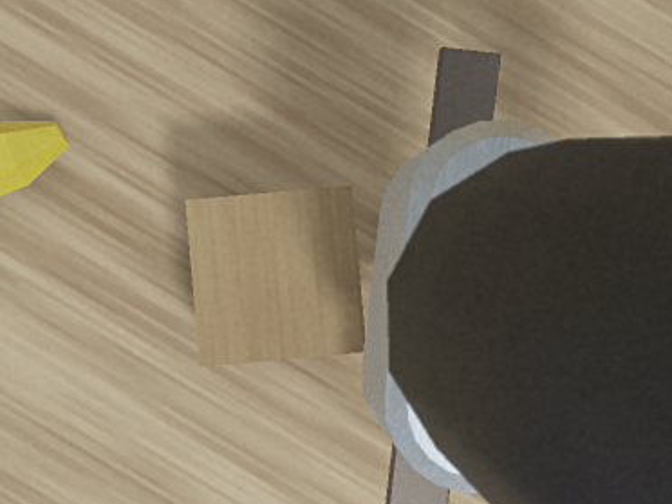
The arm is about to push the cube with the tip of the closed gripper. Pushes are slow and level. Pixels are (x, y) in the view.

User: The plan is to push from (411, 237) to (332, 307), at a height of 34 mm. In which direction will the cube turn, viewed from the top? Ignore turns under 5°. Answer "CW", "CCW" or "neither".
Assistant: CW
